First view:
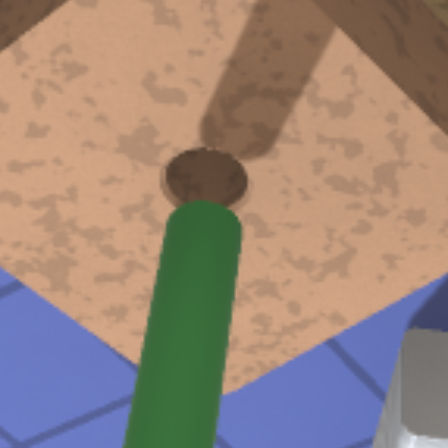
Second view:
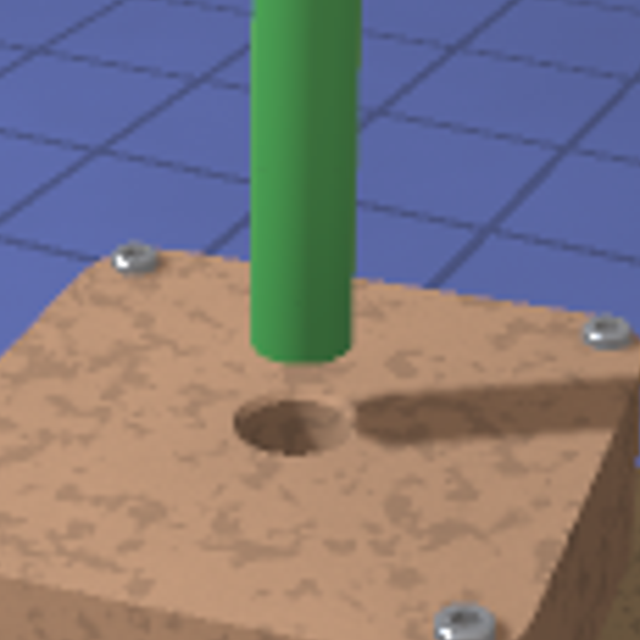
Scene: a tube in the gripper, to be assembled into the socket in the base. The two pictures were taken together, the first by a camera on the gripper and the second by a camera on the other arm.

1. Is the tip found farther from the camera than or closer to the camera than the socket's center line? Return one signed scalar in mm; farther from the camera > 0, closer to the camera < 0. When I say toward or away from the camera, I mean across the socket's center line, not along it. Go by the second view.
-0.6
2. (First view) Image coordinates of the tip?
[204, 229]
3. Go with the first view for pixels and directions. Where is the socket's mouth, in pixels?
[206, 183]
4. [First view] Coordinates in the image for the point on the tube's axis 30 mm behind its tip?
[179, 385]
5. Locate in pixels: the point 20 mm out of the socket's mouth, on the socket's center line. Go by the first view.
[191, 277]
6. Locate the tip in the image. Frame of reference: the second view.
[301, 340]
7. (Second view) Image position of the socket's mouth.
[296, 421]
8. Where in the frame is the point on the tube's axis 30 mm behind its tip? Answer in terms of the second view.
[305, 80]
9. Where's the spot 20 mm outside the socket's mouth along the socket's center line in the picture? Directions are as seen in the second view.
[294, 259]
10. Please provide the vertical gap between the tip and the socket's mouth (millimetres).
10.5 mm
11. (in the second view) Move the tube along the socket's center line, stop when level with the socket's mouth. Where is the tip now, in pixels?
[302, 424]
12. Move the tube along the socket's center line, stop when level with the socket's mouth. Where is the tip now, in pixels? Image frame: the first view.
[212, 181]
